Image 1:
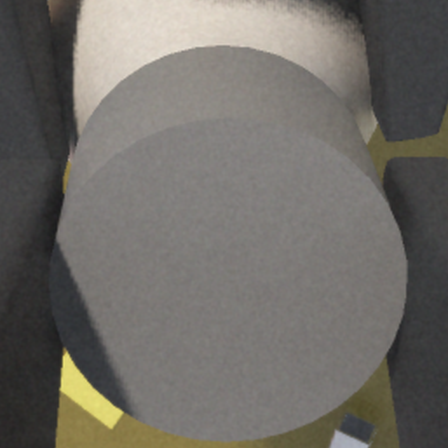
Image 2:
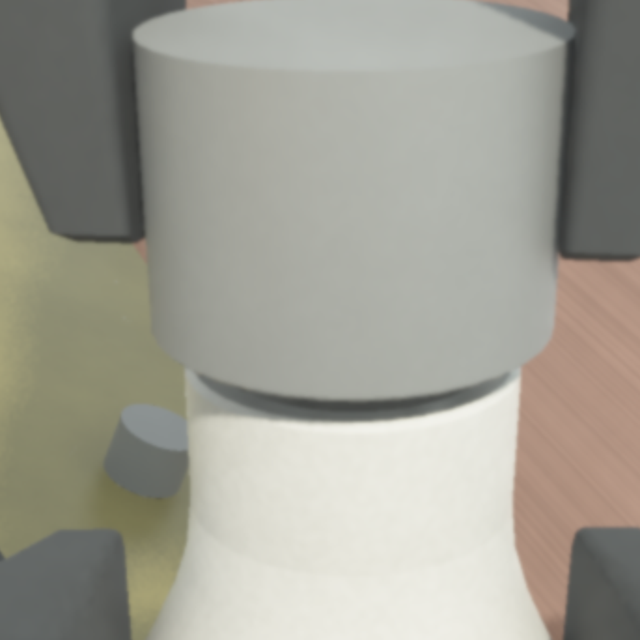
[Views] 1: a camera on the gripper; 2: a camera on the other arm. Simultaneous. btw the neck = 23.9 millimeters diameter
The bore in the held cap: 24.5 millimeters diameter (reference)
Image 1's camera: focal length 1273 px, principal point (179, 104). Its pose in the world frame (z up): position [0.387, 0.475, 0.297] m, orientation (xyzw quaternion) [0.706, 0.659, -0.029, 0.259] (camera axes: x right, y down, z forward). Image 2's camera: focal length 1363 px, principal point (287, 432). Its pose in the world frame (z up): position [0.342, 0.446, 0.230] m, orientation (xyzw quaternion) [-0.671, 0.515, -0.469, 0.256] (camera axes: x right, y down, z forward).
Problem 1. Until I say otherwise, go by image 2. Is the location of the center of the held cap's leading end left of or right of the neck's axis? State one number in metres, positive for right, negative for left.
0.000

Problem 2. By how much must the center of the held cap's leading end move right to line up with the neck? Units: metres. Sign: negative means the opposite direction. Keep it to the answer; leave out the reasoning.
0.000

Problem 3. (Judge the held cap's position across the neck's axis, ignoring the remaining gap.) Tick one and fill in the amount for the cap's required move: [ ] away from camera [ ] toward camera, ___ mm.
Away from camera, 1 mm

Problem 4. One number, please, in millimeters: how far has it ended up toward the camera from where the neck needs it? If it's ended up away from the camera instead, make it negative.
+1 mm

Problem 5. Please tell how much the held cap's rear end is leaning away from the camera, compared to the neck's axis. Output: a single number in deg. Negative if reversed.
0
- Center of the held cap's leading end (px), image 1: (220, 189)
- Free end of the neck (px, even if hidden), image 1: (220, 190)
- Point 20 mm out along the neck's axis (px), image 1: (227, 288)
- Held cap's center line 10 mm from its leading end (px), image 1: (224, 234)
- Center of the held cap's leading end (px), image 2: (350, 320)
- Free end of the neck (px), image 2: (351, 354)
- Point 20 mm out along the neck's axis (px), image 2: (354, 68)
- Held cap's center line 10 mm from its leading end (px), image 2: (351, 178)
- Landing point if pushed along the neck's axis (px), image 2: (350, 362)
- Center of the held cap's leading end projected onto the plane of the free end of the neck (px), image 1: (219, 176)
